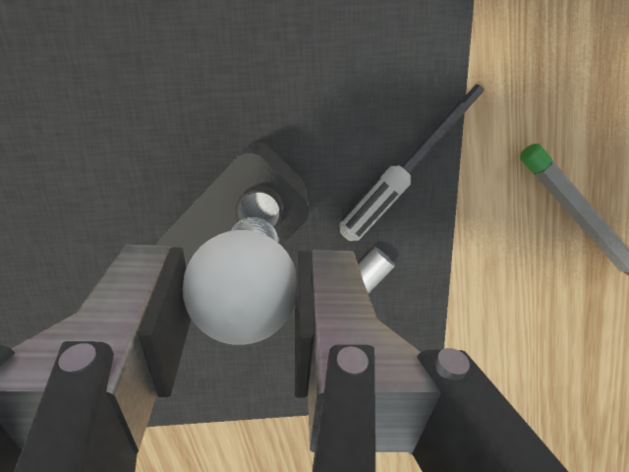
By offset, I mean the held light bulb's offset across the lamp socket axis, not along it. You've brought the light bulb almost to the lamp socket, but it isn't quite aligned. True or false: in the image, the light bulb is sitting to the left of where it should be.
False
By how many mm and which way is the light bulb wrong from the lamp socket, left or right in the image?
0.6 mm right
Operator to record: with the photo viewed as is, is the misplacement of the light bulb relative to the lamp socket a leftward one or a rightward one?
Rightward
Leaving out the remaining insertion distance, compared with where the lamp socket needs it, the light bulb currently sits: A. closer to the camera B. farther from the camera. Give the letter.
A
